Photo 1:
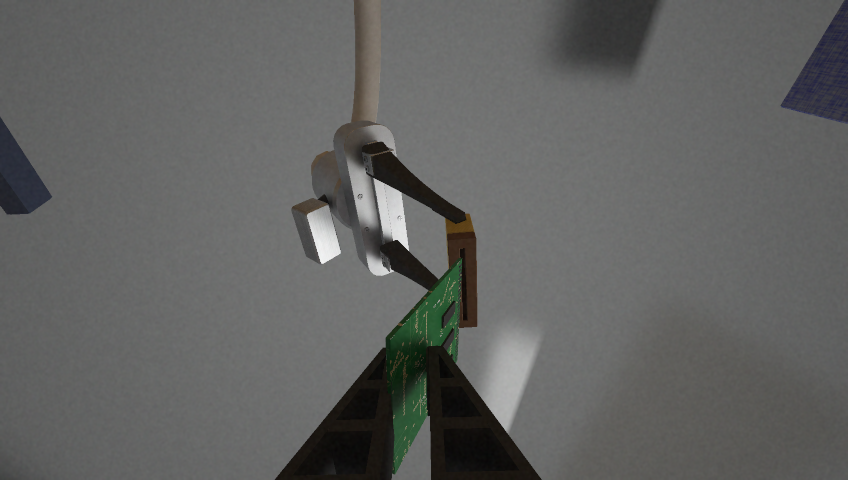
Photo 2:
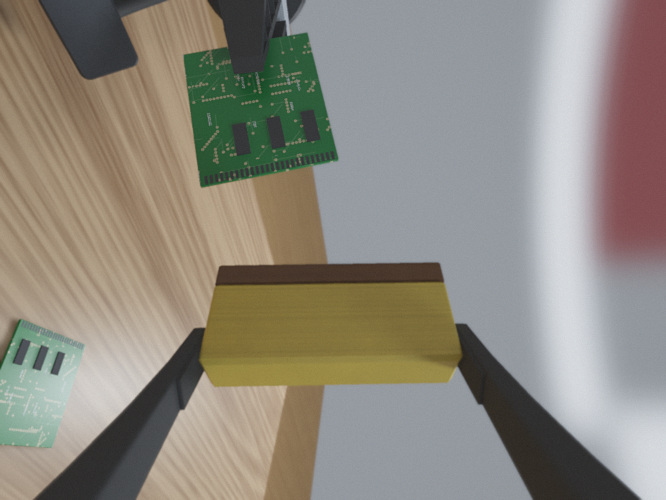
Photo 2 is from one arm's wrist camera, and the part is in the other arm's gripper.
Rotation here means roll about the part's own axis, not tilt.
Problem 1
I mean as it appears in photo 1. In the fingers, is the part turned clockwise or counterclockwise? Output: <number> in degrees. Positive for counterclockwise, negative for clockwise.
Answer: -2
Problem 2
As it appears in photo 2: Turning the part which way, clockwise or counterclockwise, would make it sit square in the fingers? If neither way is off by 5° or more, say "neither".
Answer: neither
